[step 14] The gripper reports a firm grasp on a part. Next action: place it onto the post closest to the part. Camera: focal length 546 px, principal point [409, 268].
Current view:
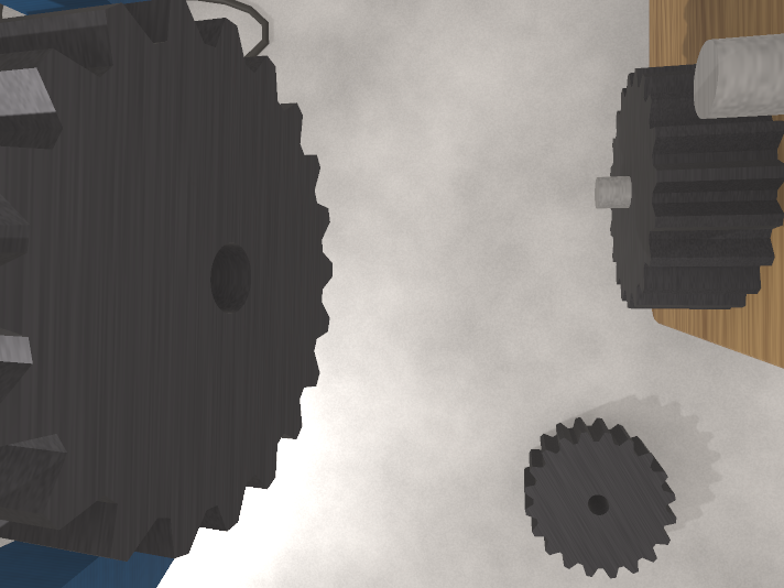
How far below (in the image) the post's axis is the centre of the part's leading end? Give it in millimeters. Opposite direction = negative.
+17.7
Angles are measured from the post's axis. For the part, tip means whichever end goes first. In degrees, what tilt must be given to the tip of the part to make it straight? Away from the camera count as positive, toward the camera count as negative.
+4°
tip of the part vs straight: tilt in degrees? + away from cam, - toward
-4°
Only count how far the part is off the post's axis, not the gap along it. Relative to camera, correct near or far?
Far
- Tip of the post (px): [705, 80]
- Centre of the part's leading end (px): [232, 278]
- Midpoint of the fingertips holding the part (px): [168, 274]
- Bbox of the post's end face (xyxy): [693, 39, 718, 118]
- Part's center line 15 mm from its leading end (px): [112, 275]
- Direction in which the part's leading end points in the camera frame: [0.97, 0.02, -0.26]
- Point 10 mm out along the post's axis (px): [594, 87]
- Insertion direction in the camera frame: [0.98, 0.00, -0.20]
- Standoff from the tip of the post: 46.3 mm
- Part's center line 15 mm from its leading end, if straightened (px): [105, 278]
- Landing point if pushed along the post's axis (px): [722, 277]
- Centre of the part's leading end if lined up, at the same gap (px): [251, 110]
